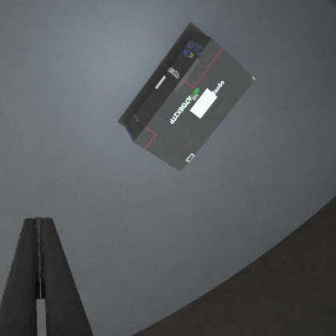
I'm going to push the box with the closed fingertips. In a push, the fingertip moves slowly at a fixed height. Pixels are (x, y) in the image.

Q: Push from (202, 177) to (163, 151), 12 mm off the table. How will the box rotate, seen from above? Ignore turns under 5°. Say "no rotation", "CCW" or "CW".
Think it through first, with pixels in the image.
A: In the image, it goes mostly left.
The center of mass is at (190, 103).
The push's line passes below the center of mass.
Pushing left, below the center of mass, turns it clockwise.
Answer: CW
